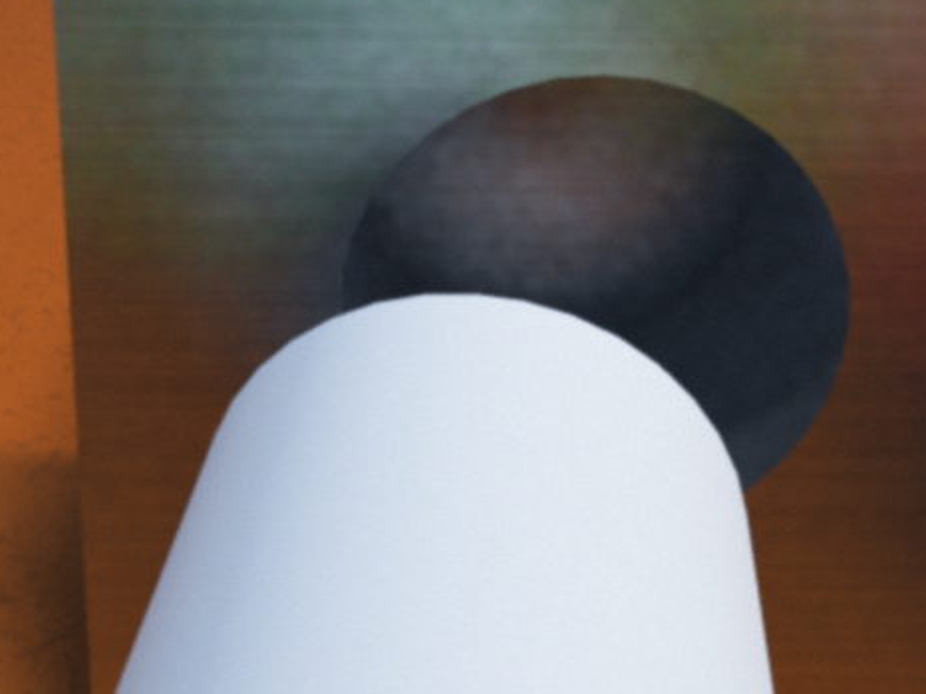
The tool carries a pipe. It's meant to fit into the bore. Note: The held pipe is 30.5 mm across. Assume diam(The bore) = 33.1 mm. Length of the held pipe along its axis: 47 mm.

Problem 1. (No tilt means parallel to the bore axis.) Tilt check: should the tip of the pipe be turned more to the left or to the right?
left
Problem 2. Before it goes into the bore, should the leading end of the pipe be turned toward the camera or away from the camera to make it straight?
away
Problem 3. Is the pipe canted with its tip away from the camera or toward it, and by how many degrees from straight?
Tip toward the camera, 4°
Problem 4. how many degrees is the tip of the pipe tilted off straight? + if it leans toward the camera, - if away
+4°
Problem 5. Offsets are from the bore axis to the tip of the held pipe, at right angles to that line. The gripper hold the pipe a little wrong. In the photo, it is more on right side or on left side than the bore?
Left side
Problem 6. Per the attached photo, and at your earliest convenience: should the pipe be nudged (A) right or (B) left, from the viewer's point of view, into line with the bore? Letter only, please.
A
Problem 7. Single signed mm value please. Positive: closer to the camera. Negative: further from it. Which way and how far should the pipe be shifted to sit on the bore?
4.6
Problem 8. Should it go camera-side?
Yes.
